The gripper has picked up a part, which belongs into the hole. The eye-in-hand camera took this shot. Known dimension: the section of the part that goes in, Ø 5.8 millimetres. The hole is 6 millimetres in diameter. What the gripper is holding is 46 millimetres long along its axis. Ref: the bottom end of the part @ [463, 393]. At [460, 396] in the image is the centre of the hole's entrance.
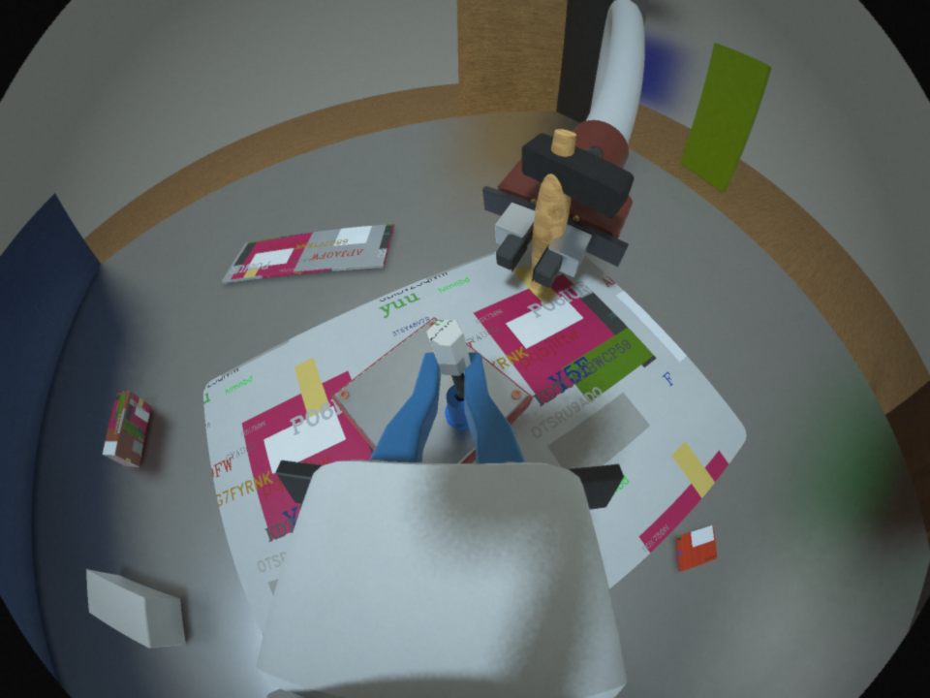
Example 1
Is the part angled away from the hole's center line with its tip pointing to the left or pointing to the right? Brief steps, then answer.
Tip at [463, 393]
30 mm back along its center line: [452, 356]
If it were straight, that would be at [462, 361]
The difference has a component of 10.0 px to the left
At about 2.4 px/mm, that's 10.0 / 2.4 = 4.2 mm
Its rear end leans asin(4.2 / 30) = 8° that way, so its tip points to the right
=> Right
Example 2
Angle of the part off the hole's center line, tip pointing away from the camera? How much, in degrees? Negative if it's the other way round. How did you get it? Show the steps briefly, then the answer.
Tip at [463, 393]
30 mm back along its center line: [452, 356]
If it were straight, that would be at [462, 361]
The difference has a component of 5.0 px further from the camera
At about 2.03 px/mm, that's 5.0 / 2.03 = 2.5 mm
Its rear end leans asin(2.5 / 30) = 5° that way, so its tip points nearer to the camera
=> -5
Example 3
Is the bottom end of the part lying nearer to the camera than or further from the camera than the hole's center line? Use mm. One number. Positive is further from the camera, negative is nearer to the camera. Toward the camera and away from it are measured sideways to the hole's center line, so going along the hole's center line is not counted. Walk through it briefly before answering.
Tip at [463, 393], hole at [460, 396]
Gap along the axis ≈ 6.7 mm
Pushed straight in, it lands at [463, 399]
Its miss has a component of 3.2 px nearer to the camera
Scale that way ≈ 1.76 px/mm
Offset = 3.2 / 1.76 = 1.8 mm
=> -1.8
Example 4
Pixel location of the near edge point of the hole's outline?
[460, 401]
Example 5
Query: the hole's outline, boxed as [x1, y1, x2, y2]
[454, 391, 466, 401]
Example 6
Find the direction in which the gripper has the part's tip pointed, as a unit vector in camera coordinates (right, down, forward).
[0.15, 0.62, 0.77]
